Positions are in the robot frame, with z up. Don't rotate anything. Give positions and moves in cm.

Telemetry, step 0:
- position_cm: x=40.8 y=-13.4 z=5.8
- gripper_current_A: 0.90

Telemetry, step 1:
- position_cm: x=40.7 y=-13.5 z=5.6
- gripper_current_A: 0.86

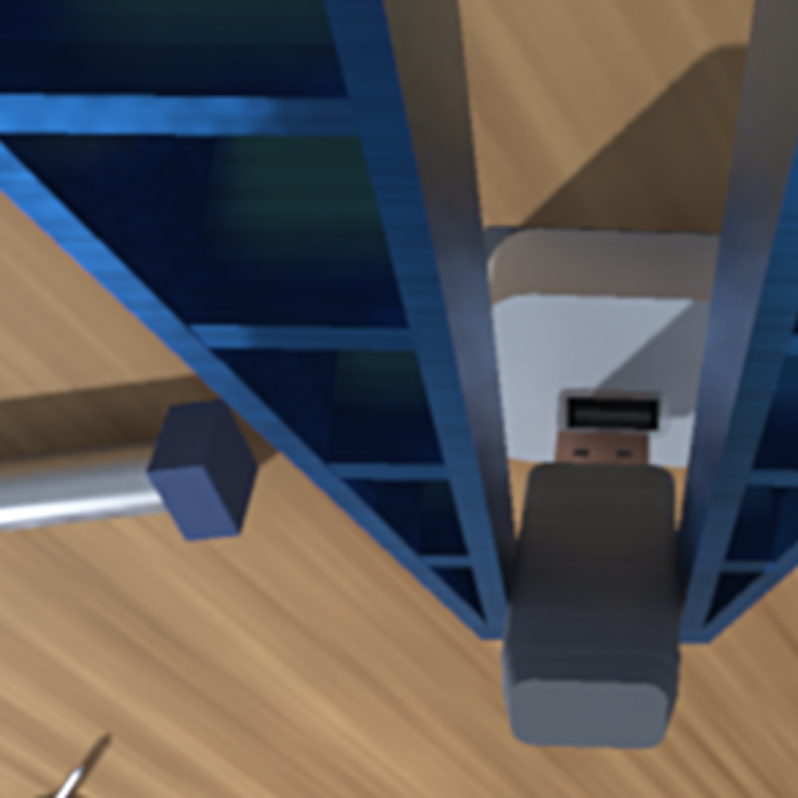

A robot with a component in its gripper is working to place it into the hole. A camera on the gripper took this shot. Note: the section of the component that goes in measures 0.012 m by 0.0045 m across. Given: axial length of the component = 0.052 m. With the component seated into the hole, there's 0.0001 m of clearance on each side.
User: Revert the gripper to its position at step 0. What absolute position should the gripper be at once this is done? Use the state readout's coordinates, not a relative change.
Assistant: x=40.8 y=-13.4 z=5.8
